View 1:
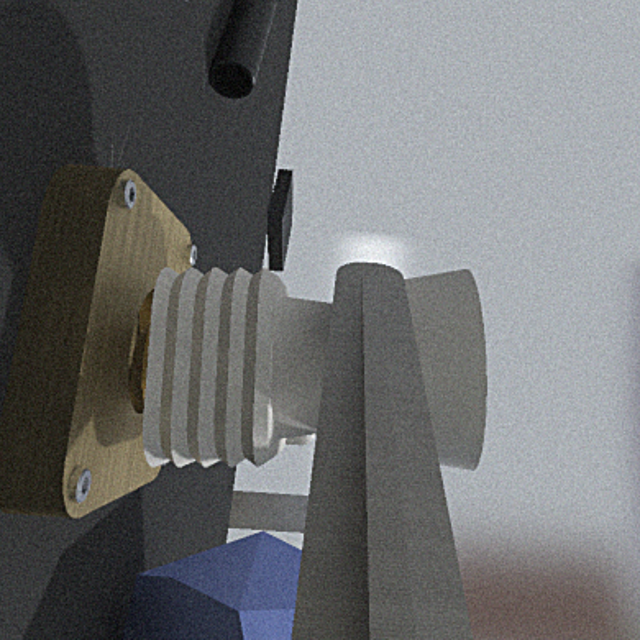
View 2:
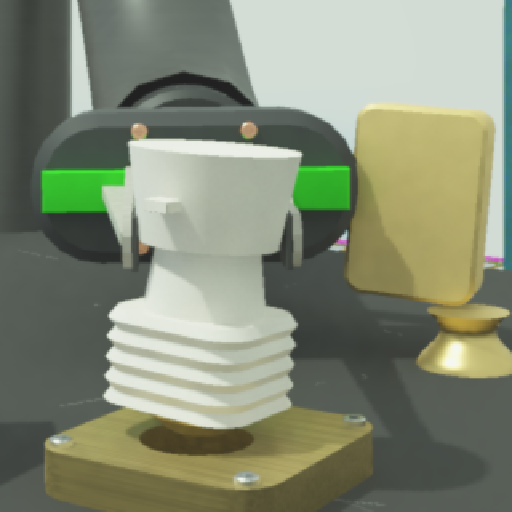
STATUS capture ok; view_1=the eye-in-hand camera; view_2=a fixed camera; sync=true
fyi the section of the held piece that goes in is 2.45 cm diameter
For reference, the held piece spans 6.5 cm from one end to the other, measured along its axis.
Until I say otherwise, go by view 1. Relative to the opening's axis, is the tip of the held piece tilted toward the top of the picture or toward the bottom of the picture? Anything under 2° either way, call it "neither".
down
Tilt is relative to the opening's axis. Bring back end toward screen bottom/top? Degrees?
Toward screen bottom, 4°
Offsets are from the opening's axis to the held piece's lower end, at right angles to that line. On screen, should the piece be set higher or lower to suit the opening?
higher
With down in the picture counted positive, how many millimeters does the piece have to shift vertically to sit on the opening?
-3 mm
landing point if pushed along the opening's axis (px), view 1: (140, 365)
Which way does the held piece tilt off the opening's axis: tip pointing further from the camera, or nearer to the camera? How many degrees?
2° further
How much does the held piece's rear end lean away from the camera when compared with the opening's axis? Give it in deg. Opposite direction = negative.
-2
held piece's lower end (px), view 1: (143, 365)
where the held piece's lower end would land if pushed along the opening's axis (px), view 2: (196, 430)
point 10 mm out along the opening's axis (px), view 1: (198, 353)
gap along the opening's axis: 1 mm
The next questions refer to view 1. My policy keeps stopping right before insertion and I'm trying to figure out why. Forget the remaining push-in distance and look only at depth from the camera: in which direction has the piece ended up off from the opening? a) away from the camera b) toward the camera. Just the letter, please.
b
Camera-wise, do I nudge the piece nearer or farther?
farther
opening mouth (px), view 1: (150, 350)
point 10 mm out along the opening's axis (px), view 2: (195, 394)
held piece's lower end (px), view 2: (196, 427)
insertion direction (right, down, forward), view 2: [0.02, 1.00, 0.06]
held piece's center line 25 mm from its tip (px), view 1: (269, 366)
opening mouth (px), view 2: (196, 438)
